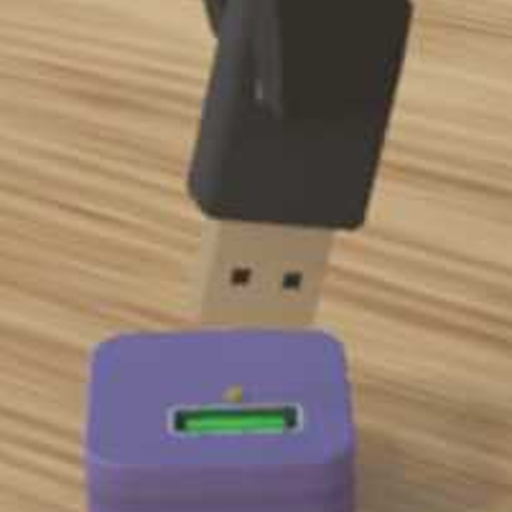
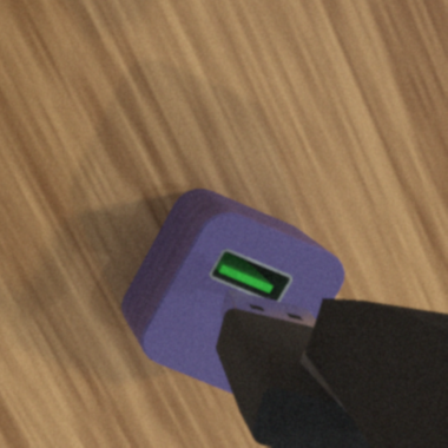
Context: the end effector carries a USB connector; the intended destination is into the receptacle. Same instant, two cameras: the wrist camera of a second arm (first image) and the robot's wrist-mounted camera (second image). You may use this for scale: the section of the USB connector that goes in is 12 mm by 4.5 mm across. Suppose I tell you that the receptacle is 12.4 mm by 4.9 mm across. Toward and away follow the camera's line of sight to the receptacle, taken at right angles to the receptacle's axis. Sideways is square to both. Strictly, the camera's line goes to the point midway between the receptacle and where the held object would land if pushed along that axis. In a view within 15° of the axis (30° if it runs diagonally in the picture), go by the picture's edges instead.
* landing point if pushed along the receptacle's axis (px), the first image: (250, 409)
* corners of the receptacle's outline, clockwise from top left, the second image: (225, 250), (290, 278), (276, 302), (210, 275)
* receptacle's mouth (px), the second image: (250, 276)
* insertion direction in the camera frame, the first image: [0.02, 0.91, 0.40]
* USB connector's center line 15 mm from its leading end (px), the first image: (280, 182)
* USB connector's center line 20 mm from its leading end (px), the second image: (297, 370)
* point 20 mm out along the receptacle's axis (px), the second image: (311, 336)
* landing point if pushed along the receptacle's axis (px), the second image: (236, 283)
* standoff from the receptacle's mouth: 1.00 cm

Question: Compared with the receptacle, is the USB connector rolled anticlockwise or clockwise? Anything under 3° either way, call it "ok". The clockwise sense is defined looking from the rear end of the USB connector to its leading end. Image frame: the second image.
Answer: anticlockwise
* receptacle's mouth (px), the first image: (235, 419)
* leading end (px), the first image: (248, 320)
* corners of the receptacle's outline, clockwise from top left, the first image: (173, 409), (297, 406), (299, 429), (173, 433)

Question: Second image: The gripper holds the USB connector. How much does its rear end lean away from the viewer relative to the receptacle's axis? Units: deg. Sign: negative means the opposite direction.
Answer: -12
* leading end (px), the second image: (263, 311)

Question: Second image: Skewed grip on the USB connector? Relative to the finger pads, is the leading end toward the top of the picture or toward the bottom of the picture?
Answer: down

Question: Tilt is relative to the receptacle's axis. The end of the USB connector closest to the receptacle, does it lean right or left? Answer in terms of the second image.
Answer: It leans right.

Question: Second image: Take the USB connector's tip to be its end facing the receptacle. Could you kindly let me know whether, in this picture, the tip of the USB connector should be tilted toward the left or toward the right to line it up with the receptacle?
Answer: The tip should be tilted toward the left.
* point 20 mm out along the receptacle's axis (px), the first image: (230, 236)
